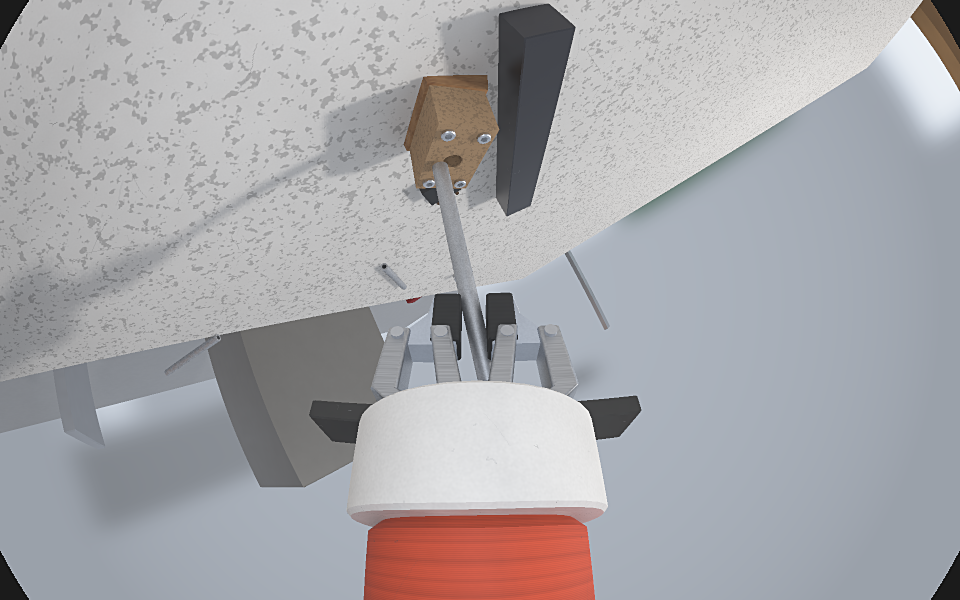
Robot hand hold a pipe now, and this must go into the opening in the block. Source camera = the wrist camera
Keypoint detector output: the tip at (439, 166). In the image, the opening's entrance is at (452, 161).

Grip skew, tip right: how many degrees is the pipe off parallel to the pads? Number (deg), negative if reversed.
-12
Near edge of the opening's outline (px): (451, 156)
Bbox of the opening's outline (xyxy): [443, 155, 462, 167]
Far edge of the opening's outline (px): (453, 167)
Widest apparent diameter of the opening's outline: 19 px
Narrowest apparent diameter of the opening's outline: 12 px
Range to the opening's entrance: 16.4 cm
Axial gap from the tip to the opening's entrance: 1 mm
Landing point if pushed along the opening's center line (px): (439, 164)
